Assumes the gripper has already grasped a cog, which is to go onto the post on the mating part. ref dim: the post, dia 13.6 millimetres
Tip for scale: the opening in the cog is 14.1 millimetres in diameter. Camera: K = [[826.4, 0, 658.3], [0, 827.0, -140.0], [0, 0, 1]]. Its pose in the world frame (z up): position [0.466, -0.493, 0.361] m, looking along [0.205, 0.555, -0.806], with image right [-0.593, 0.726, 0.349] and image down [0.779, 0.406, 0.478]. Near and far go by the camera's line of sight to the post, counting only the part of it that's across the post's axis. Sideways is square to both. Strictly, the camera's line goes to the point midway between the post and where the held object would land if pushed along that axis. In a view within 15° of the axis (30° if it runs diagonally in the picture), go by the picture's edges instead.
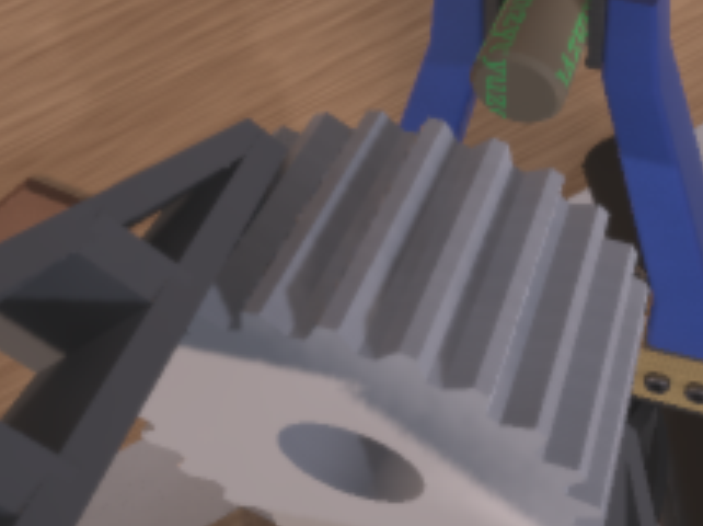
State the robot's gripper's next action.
It's lined up and straight, so push it straight on.
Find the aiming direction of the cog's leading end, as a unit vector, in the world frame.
[-0.34, 0.39, -0.86]
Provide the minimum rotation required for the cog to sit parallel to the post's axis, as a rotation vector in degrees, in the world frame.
[0, 0, 0]
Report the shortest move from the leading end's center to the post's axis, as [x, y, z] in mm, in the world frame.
[0.0, 0.1, 0.1]
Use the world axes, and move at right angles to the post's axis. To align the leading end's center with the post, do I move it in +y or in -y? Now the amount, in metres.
+y, 0.0001 m
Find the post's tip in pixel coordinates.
(514, 92)
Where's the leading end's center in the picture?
(441, 258)
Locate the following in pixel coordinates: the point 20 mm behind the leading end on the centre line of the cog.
(351, 462)
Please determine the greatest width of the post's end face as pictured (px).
86 px
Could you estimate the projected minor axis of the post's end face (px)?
56 px
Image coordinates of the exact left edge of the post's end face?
(475, 75)
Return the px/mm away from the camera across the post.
4.9
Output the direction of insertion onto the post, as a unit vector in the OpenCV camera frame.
[0.18, -0.52, 0.84]
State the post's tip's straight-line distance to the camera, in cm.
11.8 cm
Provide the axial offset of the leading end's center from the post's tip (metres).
0.0245 m
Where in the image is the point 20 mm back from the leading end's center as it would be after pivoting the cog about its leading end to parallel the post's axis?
(351, 462)
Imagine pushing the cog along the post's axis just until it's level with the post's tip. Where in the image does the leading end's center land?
(514, 92)
